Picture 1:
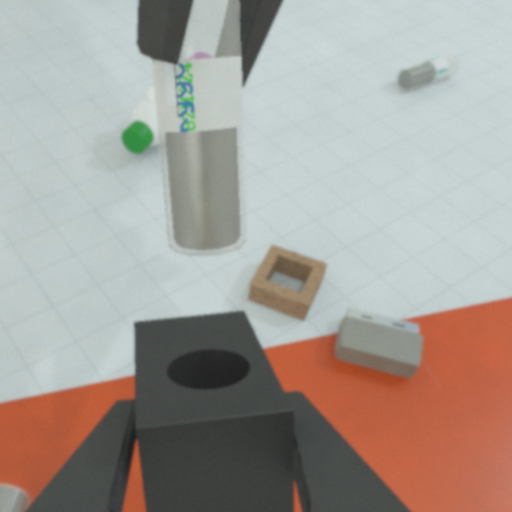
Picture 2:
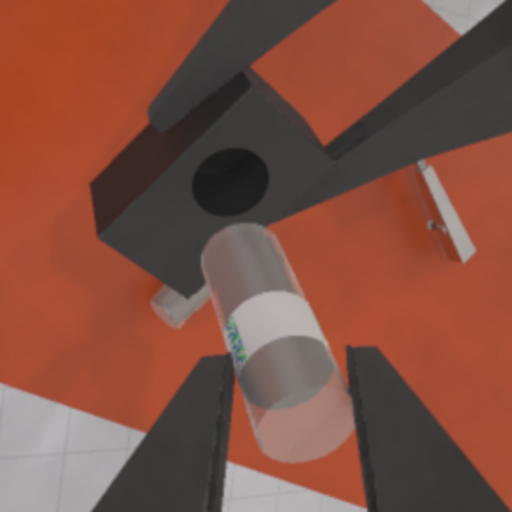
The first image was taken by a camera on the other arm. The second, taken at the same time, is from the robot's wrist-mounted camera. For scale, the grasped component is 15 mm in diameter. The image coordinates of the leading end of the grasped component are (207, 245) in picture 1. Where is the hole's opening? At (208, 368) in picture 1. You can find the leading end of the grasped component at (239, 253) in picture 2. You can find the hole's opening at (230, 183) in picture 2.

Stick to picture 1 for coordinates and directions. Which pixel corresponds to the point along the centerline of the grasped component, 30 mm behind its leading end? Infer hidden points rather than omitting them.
(197, 77)
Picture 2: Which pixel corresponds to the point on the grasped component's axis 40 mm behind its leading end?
(300, 407)
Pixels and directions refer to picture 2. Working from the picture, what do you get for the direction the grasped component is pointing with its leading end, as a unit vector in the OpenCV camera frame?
[-0.24, -0.52, 0.82]
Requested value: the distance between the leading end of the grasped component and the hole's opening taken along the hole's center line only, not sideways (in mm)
24.5 mm
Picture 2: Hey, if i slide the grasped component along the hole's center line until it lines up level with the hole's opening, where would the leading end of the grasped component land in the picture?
(214, 189)
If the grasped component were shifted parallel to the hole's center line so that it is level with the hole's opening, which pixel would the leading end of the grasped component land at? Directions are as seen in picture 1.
(214, 359)
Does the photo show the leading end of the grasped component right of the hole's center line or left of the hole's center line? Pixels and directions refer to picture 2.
left
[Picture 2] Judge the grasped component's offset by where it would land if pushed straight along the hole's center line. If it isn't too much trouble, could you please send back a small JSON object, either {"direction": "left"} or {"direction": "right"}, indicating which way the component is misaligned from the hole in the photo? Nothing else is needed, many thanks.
{"direction": "left"}
